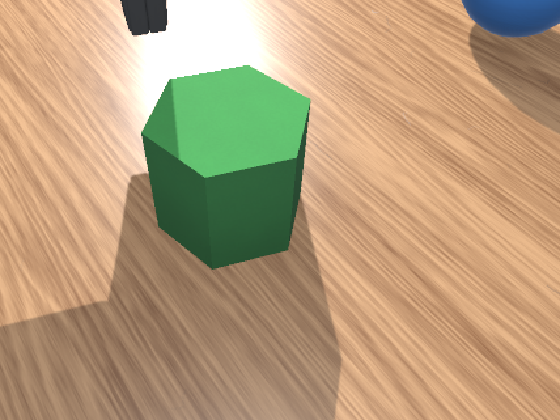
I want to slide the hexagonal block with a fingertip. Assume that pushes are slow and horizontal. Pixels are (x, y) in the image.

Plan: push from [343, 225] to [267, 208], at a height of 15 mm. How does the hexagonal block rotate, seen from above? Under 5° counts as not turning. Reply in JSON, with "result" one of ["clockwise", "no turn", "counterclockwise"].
{"result": "clockwise"}
